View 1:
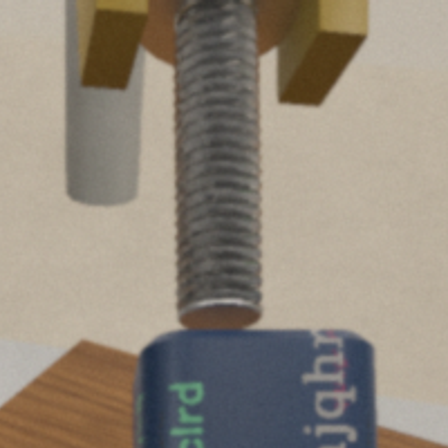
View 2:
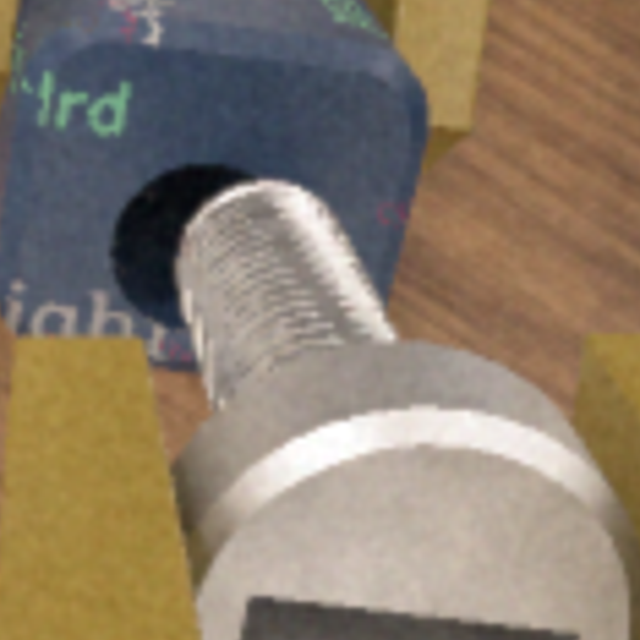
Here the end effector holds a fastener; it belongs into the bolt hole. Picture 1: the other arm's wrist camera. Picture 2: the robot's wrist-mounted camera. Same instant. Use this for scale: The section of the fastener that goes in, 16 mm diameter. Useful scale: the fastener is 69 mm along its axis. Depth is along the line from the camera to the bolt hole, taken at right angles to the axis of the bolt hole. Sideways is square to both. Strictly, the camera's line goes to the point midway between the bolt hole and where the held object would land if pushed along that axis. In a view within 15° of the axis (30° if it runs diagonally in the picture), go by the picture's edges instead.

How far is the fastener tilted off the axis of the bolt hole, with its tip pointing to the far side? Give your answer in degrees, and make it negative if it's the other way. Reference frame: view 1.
+1

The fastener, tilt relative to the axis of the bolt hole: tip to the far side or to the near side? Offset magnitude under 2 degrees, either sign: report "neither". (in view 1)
neither

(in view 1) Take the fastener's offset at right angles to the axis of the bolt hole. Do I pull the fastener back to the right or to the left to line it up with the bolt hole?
right

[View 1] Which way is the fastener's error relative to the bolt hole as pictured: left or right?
Left

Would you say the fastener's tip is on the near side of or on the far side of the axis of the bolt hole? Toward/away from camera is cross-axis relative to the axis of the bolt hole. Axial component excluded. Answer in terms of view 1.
near side

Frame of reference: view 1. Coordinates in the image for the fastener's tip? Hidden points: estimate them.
(219, 319)

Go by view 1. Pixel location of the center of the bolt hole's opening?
(242, 363)

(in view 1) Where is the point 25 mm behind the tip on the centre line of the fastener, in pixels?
(217, 186)

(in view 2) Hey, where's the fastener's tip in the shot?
(260, 260)

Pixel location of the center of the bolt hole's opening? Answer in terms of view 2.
(200, 249)

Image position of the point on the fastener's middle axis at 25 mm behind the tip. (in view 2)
(301, 365)

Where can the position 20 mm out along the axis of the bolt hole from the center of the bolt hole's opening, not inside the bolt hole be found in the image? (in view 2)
(223, 329)

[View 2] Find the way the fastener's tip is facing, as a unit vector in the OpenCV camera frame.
[0.02, -0.45, 0.89]

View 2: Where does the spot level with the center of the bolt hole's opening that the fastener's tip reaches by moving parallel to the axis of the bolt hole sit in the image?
(250, 233)

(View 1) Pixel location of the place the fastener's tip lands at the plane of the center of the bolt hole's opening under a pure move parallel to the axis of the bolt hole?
(219, 360)
